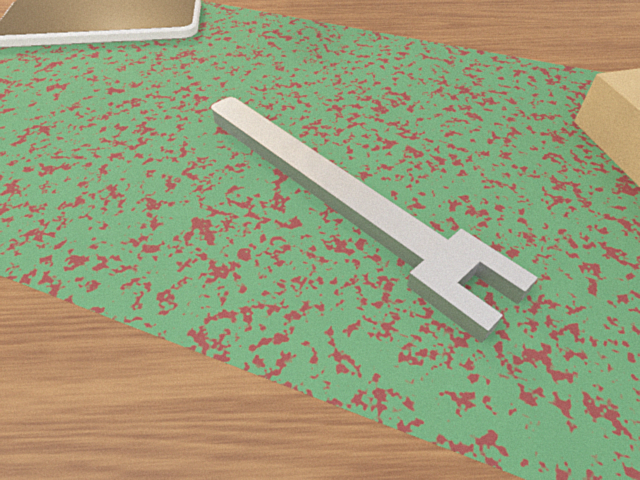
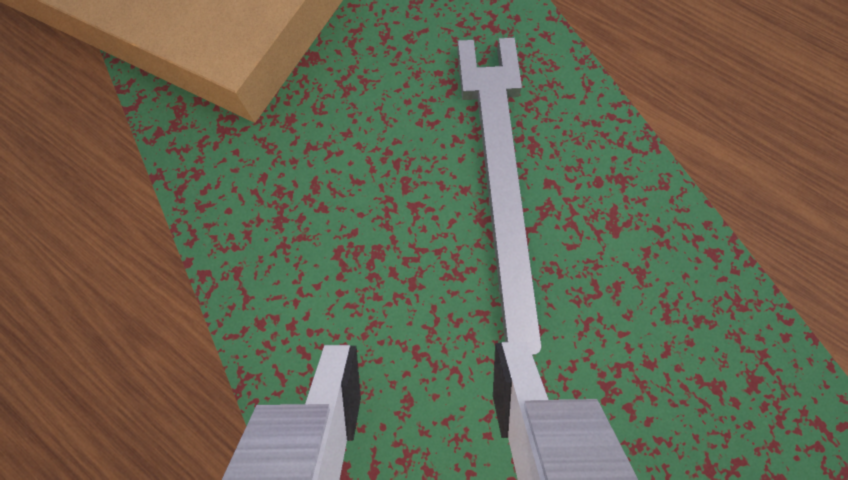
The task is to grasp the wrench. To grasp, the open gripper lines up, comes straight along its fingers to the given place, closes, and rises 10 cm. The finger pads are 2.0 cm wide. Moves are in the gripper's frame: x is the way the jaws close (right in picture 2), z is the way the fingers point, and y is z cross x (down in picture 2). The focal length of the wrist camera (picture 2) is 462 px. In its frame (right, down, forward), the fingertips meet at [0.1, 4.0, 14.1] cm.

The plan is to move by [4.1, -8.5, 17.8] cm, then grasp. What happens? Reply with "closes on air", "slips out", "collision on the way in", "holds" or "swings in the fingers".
holds
